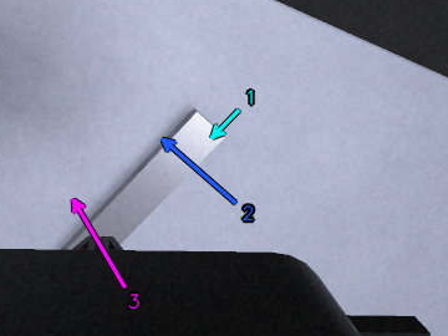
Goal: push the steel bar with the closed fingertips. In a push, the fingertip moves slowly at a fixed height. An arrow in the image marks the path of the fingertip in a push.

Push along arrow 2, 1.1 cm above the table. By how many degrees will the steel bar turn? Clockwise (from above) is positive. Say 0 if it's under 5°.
-21
